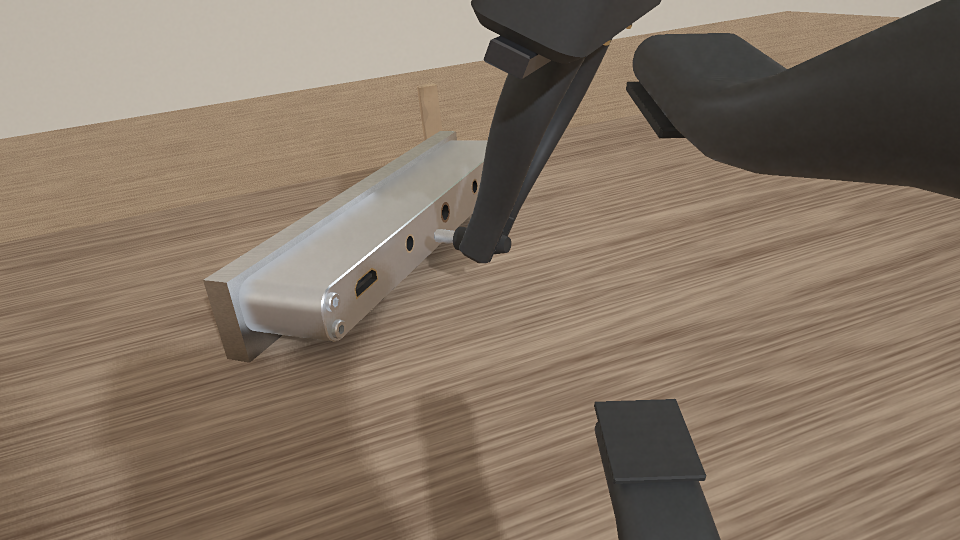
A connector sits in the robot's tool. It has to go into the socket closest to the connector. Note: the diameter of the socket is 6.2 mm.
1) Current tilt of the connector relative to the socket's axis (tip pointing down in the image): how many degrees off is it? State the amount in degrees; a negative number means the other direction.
-3.5

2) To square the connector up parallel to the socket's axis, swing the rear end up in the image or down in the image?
Up

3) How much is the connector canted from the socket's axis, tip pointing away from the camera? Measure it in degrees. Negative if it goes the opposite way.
7.6

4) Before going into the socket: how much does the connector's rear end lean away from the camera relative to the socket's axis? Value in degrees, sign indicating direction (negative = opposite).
-7.6

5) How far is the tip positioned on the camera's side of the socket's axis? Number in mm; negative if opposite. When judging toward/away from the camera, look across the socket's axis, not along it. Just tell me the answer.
-3.4
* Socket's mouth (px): (409, 243)
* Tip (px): (436, 235)
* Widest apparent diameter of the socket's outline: 15 px
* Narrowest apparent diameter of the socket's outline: 7 px
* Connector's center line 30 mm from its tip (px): (500, 244)
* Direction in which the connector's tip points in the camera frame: [-0.86, -0.14, 0.49]
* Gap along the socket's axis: 10.2 mm
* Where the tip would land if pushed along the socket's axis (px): (414, 233)
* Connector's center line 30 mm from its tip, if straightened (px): (505, 239)
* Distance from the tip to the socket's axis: 5.3 mm
